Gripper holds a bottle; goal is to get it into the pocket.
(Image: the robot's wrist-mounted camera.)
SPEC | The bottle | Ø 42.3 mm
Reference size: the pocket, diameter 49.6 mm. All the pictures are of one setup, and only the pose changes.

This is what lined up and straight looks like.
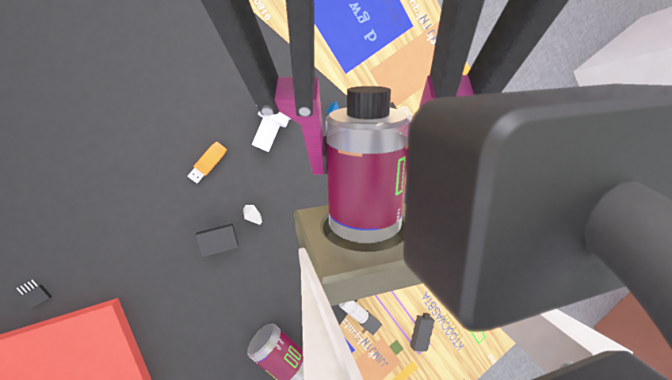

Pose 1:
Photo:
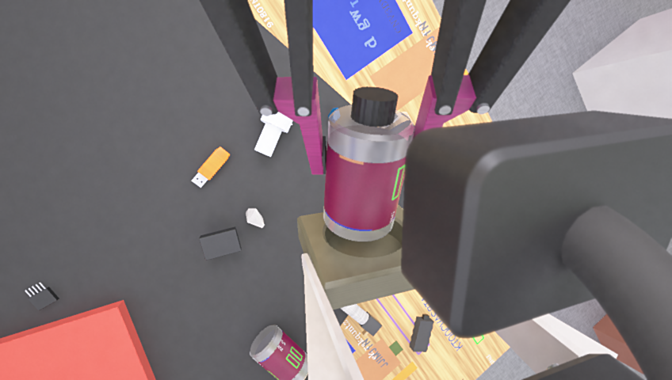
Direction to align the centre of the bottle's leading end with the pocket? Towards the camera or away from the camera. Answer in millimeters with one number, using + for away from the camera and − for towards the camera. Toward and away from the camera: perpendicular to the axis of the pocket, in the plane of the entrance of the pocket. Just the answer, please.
-0.7
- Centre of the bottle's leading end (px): (358, 219)

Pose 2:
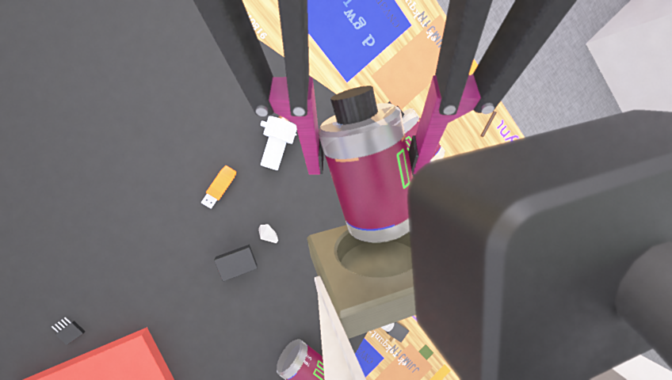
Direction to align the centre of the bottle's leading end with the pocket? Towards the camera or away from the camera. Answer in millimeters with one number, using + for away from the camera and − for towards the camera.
-10.4
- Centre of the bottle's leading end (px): (383, 221)

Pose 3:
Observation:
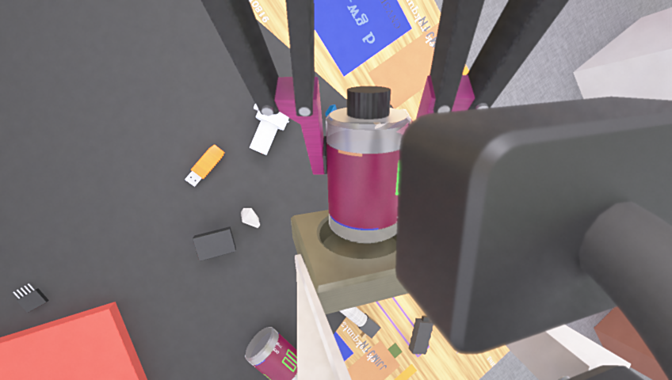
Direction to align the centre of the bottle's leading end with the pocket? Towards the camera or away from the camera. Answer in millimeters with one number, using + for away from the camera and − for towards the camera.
-3.0
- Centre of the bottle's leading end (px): (364, 224)

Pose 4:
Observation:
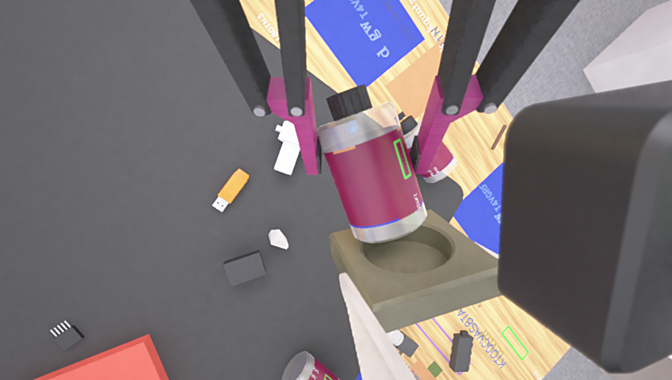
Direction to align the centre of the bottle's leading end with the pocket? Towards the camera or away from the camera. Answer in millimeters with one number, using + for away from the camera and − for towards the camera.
-3.0
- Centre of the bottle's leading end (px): (390, 225)

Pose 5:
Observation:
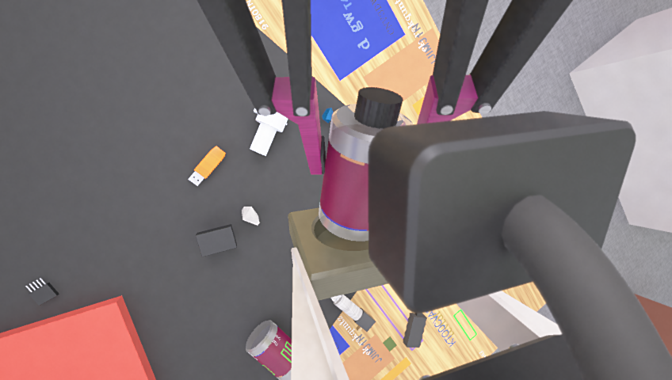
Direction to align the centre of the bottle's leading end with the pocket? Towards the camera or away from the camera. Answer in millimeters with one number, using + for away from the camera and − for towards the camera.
6.4
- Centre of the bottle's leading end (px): (352, 218)

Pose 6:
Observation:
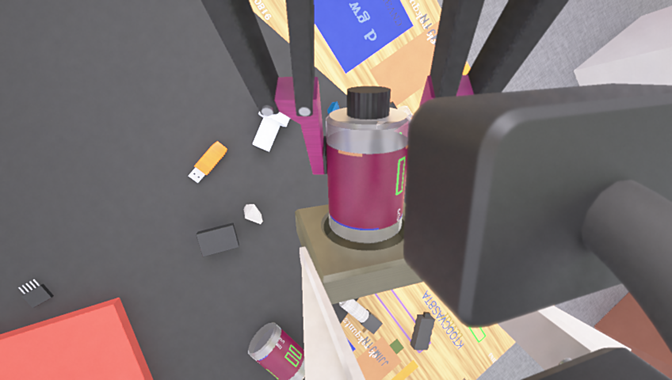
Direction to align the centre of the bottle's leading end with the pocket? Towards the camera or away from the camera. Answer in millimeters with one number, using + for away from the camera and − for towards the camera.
1.0
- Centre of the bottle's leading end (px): (364, 224)

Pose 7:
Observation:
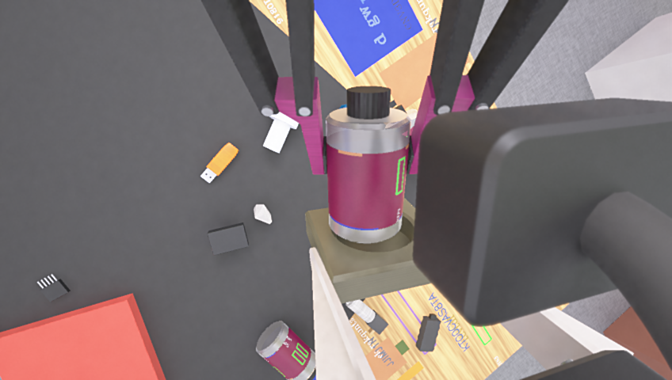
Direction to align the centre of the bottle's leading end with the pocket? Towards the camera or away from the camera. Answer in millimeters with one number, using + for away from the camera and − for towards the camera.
5.2
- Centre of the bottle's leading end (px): (364, 224)
